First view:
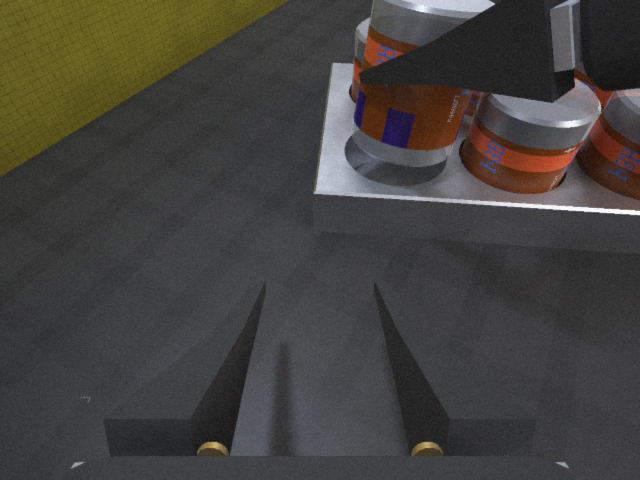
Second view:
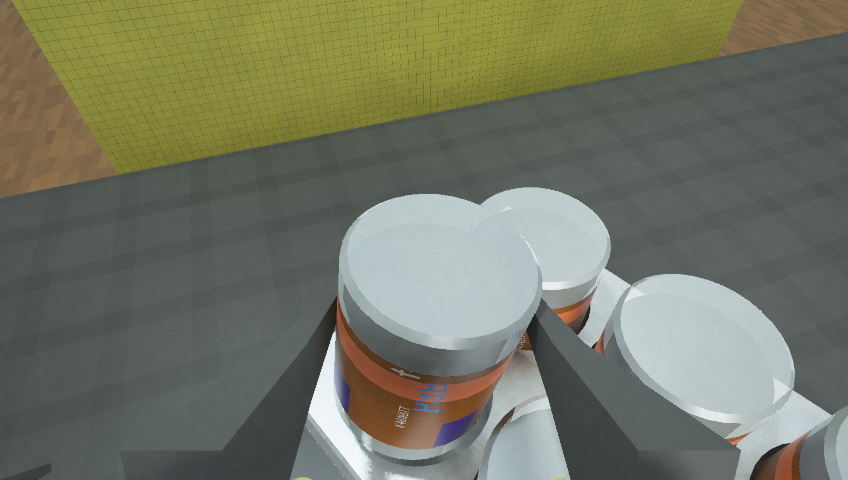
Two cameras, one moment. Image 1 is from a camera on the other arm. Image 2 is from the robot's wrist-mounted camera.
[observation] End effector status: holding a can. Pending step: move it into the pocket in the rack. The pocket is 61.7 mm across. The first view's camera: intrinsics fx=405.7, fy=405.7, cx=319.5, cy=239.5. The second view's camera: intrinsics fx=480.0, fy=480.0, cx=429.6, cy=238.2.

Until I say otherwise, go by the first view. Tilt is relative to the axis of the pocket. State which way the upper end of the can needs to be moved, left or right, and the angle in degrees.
Left, 4 degrees
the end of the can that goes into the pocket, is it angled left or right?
left
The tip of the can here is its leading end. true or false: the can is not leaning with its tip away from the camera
true
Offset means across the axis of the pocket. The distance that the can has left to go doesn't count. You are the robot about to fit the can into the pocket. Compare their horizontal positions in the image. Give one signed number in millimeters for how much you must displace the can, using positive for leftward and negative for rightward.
+1.8 mm
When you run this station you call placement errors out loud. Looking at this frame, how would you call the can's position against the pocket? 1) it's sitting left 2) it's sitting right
2
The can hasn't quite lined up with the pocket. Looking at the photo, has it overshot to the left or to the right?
It has overshot to the right.
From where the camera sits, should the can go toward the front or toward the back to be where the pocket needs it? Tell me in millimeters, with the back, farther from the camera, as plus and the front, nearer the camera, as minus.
+4.9 mm
